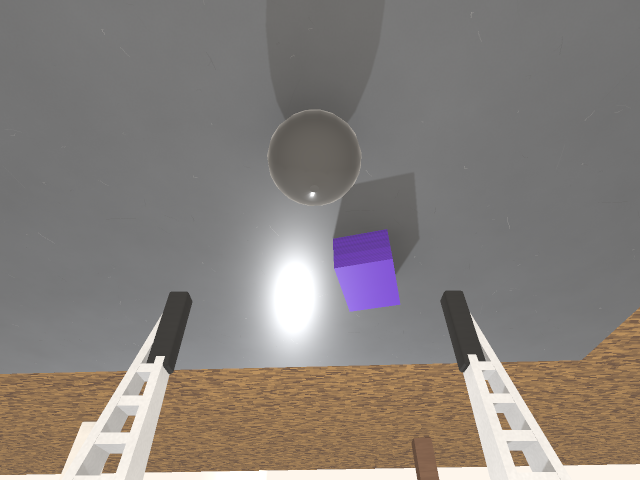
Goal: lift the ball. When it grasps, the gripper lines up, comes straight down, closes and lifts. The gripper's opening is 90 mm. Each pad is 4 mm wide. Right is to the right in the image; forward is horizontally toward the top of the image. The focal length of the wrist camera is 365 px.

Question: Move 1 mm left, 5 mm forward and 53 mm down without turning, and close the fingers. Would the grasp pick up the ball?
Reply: No

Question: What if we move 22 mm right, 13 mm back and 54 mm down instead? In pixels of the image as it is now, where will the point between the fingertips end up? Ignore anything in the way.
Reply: (361, 218)

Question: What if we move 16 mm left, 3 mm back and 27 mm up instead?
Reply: (267, 374)

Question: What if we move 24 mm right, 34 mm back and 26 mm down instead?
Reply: (368, 290)

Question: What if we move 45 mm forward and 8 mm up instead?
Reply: (315, 221)
